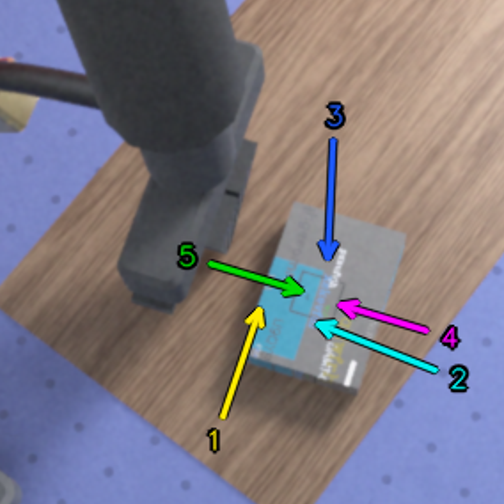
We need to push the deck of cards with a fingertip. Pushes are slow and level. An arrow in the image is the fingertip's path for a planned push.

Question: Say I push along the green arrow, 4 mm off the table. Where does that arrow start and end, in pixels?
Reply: From (210, 263) to (300, 290)

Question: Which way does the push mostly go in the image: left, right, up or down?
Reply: right

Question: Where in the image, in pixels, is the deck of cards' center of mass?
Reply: (325, 297)

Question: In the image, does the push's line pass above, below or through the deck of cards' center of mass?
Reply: Through it

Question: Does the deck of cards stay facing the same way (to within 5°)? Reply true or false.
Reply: true
